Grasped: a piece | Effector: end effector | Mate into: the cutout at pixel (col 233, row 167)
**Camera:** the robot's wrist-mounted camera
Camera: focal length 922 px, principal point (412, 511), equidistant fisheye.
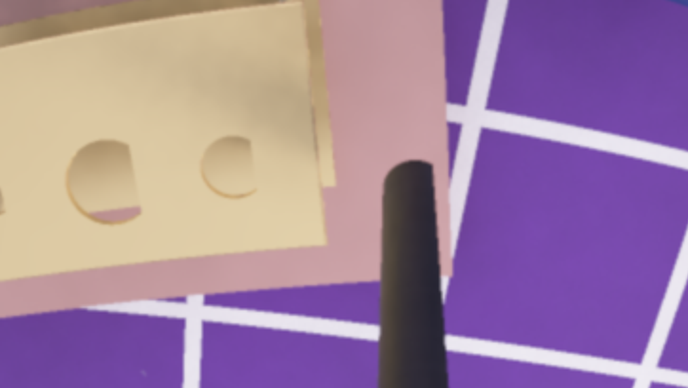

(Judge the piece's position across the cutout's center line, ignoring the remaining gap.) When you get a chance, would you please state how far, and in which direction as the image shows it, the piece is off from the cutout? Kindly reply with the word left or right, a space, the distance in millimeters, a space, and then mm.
right 29.5 mm

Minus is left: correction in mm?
-29.5 mm

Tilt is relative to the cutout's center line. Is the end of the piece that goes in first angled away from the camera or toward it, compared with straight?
toward

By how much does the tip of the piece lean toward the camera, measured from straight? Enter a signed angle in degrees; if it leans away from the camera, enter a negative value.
7°

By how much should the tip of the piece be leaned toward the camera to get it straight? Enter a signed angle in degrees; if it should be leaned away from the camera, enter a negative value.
-7°
